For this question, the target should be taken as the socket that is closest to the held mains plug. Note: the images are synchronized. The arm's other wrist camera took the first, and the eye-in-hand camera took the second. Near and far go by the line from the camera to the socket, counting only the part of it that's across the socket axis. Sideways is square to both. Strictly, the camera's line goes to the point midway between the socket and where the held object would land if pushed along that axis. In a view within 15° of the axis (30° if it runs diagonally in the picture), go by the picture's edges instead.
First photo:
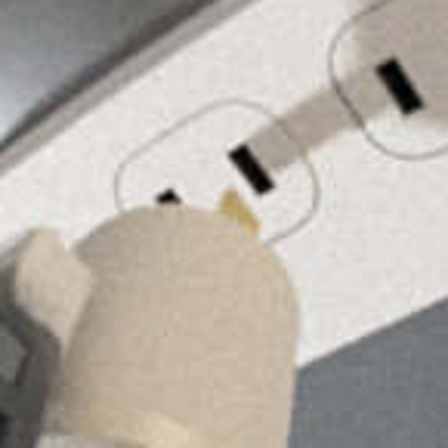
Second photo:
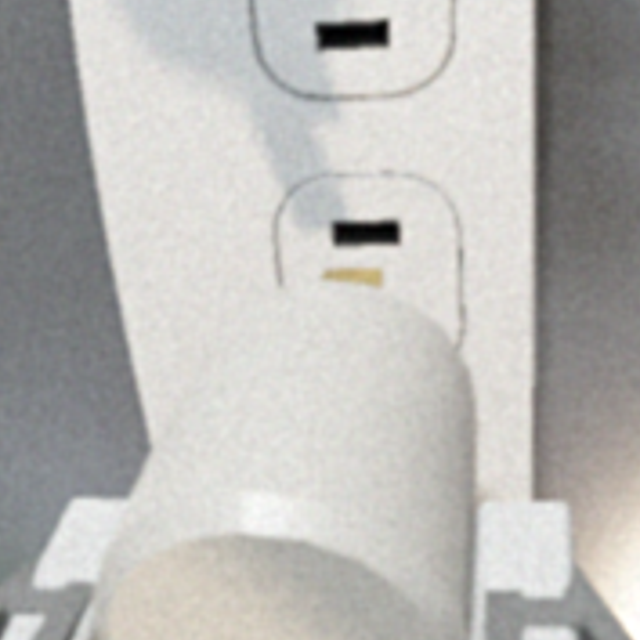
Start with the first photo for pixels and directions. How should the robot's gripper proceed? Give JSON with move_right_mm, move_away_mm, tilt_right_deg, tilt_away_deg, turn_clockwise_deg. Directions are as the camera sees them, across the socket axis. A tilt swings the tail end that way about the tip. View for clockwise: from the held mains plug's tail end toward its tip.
{"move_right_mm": -0.1, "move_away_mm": 0.2, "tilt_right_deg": 0, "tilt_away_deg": 0, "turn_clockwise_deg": 0}
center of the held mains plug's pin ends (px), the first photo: (202, 229)
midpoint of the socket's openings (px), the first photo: (214, 192)
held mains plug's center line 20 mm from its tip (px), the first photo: (172, 319)
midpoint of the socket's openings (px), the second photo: (369, 283)
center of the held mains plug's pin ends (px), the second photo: (359, 326)
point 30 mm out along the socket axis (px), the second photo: (333, 418)
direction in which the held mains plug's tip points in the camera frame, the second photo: [-0.02, -0.57, 0.82]
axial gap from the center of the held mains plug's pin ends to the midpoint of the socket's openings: 11 mm
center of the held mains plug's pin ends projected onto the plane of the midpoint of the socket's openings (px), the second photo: (370, 285)
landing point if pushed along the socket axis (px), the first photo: (215, 191)
